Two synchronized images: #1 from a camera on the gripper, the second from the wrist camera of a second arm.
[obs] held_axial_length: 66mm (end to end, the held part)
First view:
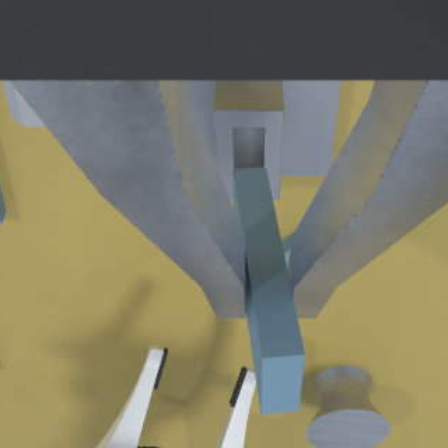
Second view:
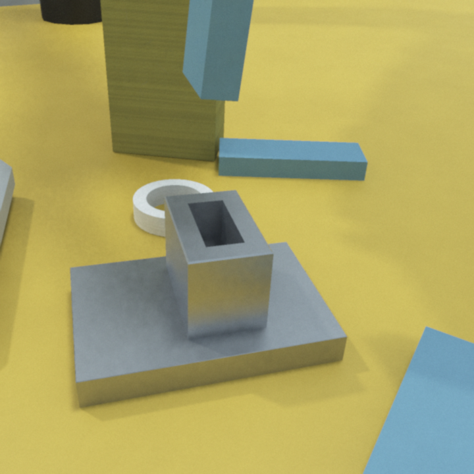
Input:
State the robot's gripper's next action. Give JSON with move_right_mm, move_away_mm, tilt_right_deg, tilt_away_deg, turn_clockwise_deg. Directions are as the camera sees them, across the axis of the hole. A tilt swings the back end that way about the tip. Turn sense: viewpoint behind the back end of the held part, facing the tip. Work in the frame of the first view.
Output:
{"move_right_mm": -0.1, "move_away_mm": 9.9, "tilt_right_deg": -6, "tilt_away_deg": 0, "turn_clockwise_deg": 0}
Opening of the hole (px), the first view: (248, 158)
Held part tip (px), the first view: (249, 200)
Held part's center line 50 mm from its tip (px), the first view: (272, 333)
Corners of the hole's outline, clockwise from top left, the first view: (232, 127), (265, 127), (263, 187), (234, 187)
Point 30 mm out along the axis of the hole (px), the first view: (248, 219)
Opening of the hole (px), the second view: (214, 222)
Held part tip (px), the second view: (208, 86)
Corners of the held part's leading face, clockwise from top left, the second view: (182, 72), (216, 75), (238, 101), (200, 99)
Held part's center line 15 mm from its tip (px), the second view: (216, 23)
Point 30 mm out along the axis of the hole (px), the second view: (217, 114)
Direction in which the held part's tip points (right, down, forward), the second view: [-0.15, 0.85, 0.50]
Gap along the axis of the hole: 33.6 mm
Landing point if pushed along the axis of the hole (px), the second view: (206, 204)
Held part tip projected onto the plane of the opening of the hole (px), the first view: (249, 131)
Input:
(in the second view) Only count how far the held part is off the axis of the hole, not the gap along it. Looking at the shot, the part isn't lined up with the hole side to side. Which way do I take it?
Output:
Right
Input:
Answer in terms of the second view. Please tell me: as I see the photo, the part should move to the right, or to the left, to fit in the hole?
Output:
To the right
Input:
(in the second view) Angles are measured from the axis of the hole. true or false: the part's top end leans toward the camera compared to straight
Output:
false
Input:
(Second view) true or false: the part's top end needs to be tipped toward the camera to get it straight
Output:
true
